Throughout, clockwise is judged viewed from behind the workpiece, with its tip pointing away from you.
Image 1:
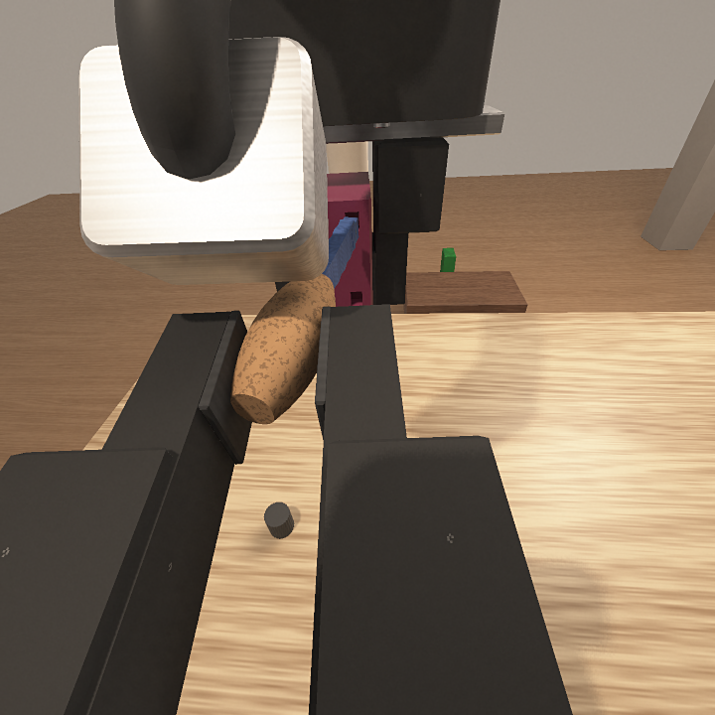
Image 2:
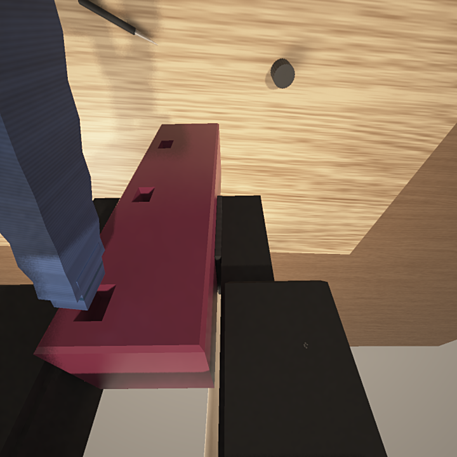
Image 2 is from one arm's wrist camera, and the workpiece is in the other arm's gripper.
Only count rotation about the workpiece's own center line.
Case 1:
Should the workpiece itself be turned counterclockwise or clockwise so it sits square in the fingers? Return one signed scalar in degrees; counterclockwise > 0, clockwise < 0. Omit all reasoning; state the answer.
0
